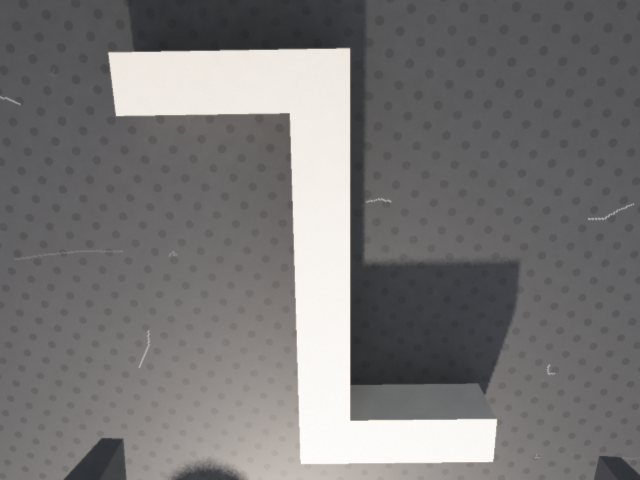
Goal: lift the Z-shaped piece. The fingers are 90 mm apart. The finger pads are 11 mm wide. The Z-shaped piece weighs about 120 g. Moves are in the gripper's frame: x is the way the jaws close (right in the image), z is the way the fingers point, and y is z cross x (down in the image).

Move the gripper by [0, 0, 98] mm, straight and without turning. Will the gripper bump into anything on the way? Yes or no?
No

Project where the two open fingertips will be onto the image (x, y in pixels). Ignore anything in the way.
[220, 280] and [463, 289]

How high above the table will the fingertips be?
19 mm
